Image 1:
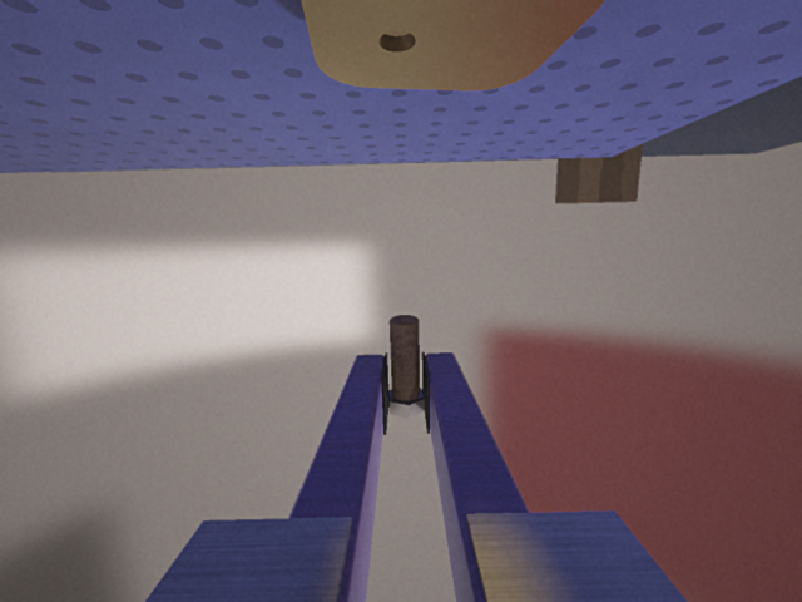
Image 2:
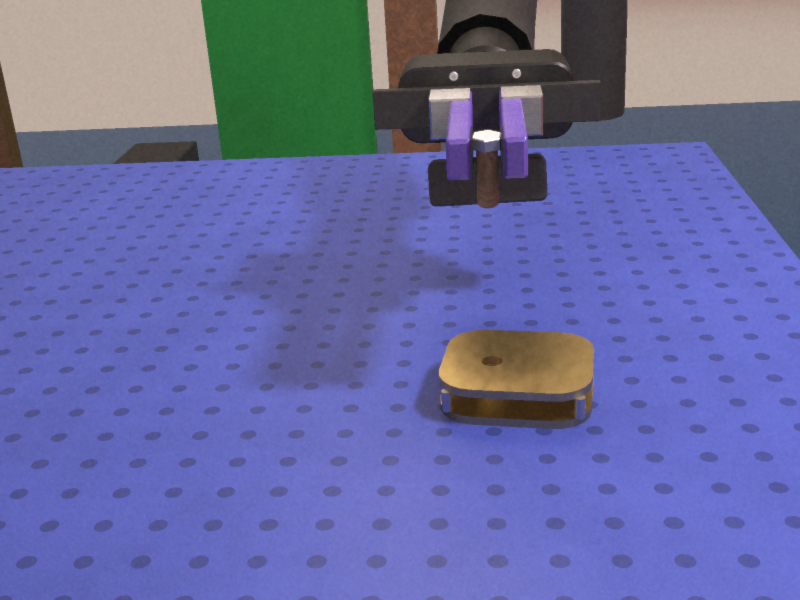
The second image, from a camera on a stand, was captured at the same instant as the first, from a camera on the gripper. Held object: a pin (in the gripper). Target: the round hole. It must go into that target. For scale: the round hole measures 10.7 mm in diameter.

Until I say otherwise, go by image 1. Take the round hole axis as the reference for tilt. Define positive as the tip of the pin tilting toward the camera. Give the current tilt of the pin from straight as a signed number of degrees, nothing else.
5
